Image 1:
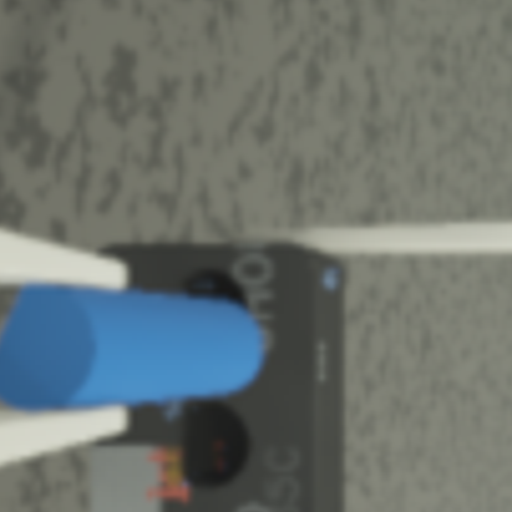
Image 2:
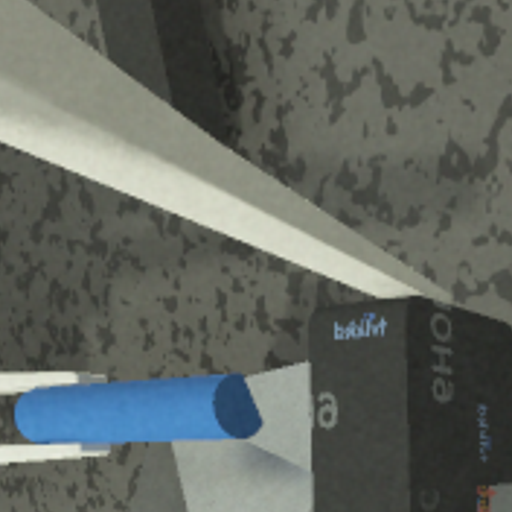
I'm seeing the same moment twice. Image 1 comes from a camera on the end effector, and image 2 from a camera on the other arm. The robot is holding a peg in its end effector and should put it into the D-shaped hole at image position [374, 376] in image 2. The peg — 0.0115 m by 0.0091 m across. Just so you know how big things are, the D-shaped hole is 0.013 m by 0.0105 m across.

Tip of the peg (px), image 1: (218, 347)
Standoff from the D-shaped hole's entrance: 22.2 mm
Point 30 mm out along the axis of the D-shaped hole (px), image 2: (246, 384)
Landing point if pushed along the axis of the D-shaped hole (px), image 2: (340, 401)
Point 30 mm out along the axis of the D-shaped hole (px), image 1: (129, 306)
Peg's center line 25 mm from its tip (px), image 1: (147, 347)

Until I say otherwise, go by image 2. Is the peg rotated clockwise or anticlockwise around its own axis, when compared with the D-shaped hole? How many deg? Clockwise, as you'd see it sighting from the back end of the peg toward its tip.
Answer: 27° clockwise
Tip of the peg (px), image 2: (240, 406)

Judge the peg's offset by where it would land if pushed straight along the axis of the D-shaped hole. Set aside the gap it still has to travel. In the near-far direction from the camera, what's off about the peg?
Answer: It's too near the camera.

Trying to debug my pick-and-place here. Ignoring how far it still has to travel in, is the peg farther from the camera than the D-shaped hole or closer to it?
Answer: Closer
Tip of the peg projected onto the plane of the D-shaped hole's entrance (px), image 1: (265, 347)
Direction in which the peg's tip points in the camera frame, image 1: [0.19, -0.05, 0.98]
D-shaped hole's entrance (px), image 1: (206, 313)
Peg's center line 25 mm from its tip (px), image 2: (141, 411)

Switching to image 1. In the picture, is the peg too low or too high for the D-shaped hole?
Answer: It's too low in the picture.

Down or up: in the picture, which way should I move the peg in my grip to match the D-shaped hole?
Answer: up
